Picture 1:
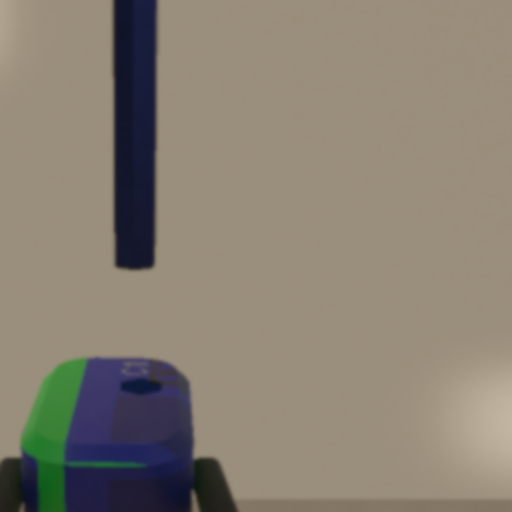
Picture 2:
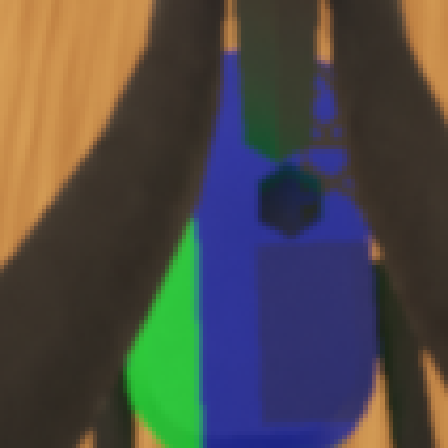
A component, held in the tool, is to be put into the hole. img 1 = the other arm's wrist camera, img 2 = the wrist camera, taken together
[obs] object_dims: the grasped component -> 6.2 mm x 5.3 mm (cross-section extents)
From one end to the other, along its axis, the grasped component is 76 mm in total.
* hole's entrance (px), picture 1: (140, 386)
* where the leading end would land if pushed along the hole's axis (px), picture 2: (277, 162)
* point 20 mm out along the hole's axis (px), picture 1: (141, 241)
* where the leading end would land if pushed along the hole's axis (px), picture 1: (134, 377)
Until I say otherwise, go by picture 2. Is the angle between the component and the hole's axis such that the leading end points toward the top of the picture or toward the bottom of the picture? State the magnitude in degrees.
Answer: 0°
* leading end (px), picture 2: (277, 125)
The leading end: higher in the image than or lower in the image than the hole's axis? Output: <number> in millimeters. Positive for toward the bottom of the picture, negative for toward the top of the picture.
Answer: -3.1
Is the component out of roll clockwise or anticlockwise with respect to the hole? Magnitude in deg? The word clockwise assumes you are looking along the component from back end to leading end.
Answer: 2° clockwise
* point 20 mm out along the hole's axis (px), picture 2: (291, 156)
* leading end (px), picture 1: (135, 266)
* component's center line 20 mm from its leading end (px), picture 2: (277, 67)
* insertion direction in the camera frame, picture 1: [0.01, 0.95, 0.30]
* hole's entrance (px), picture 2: (290, 200)
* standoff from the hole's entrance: 15.9 mm
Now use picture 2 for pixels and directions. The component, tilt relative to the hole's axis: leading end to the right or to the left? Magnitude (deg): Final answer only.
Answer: 0°
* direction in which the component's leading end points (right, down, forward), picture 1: [0.01, 0.95, 0.30]
